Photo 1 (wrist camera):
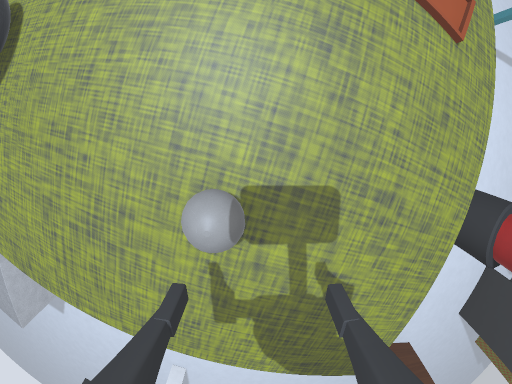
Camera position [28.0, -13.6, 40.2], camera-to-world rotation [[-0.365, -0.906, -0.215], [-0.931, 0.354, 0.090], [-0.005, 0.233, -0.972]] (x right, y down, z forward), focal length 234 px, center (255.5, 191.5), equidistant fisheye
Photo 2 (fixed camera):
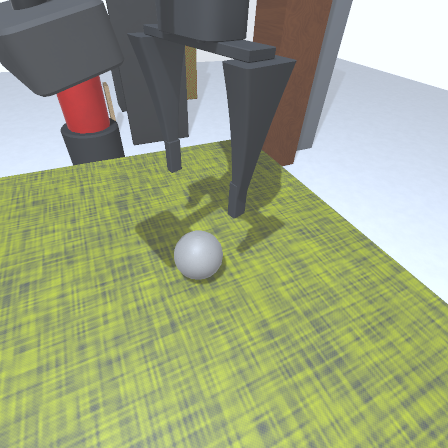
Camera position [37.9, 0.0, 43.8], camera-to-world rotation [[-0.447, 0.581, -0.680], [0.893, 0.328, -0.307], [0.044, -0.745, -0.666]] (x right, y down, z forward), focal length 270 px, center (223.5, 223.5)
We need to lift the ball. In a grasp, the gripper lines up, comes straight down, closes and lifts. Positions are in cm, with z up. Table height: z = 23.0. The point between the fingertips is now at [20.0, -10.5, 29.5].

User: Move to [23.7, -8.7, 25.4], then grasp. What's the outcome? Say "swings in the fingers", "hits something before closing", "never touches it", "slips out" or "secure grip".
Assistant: secure grip

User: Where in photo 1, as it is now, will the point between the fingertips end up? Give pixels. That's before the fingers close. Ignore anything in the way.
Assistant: [213, 223]

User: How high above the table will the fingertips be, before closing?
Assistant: 2.4 cm
